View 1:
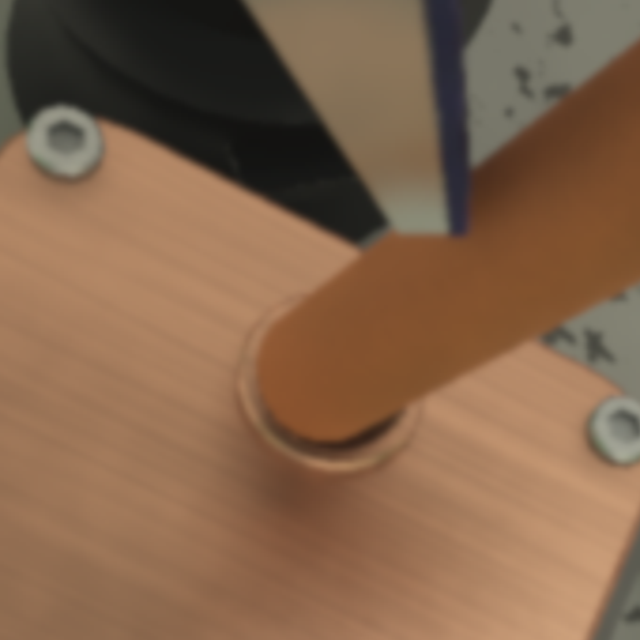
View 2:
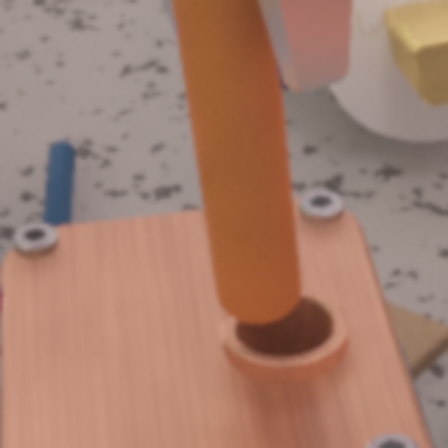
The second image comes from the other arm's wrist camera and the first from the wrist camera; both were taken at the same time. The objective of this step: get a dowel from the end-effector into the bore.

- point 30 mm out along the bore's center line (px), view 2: (271, 134)
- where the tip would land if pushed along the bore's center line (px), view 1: (309, 399)
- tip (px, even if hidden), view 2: (259, 292)
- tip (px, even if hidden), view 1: (317, 376)
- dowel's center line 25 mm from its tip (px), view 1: (440, 297)
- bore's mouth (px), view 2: (284, 324)
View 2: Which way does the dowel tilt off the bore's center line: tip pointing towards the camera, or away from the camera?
away
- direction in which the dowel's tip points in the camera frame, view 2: [0.12, 0.73, 0.67]
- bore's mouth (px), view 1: (334, 377)
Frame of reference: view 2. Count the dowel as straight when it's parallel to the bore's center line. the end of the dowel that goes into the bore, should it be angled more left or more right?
left
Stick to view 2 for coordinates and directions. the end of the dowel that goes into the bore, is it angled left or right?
right
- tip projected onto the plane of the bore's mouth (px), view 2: (261, 322)
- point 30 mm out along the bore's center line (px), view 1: (397, 207)
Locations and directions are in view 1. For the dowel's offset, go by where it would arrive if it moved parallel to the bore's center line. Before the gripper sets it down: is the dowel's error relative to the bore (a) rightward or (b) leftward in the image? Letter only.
b
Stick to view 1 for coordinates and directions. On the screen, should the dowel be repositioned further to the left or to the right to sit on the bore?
It should be repositioned further to the right.
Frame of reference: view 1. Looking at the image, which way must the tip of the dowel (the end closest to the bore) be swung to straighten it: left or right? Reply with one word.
right
